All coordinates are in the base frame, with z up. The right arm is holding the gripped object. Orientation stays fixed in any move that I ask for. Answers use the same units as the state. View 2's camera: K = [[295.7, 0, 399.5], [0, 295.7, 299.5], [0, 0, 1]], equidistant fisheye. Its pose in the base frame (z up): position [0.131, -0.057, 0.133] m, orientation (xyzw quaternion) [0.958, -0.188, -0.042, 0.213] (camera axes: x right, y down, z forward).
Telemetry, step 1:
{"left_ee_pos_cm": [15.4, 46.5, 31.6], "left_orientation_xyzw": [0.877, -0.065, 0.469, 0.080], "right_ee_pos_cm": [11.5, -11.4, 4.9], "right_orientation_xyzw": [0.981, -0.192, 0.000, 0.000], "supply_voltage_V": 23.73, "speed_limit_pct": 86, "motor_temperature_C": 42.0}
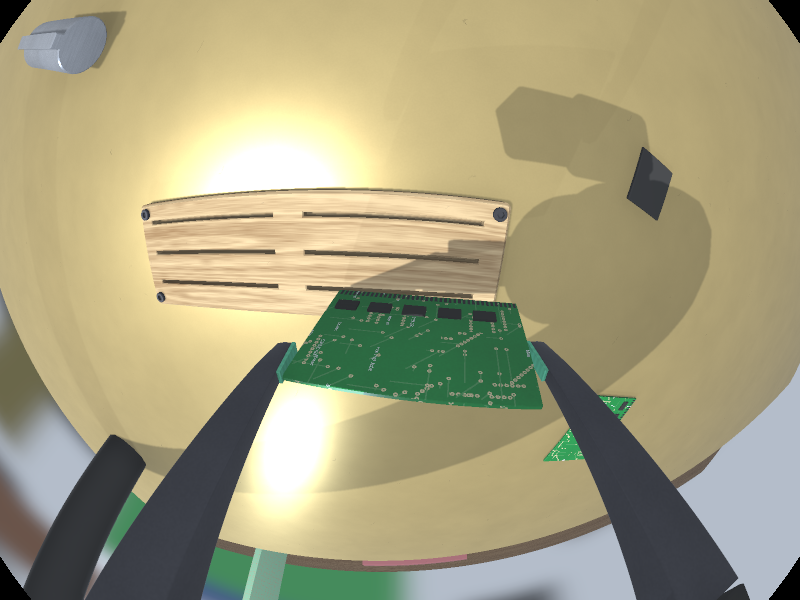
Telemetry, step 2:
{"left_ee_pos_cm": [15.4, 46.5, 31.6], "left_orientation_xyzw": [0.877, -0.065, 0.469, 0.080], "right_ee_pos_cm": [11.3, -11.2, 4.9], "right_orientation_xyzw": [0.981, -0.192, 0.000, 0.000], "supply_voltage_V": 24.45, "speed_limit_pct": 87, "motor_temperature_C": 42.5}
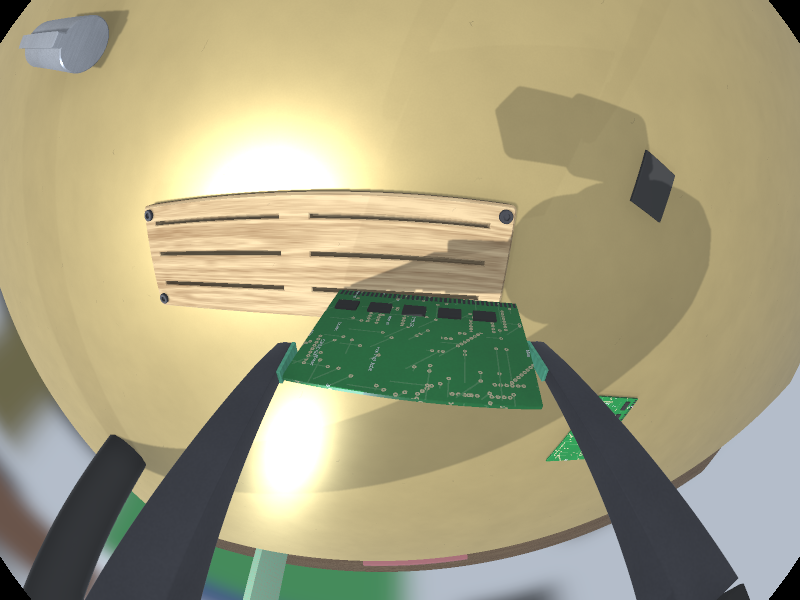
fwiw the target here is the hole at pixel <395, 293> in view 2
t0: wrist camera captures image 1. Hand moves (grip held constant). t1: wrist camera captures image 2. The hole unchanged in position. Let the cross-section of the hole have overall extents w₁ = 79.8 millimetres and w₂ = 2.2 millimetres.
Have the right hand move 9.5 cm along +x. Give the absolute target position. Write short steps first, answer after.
Now at [11.3, -11.2, 4.9]
Move by [9.5, 0.0, 0.0]
x: 11.3 + 9.5 = 20.8
y: -11.2 + 0.0 = -11.2
z: 4.9 + 0.0 = 4.9
Final answer: [20.8, -11.2, 4.9]
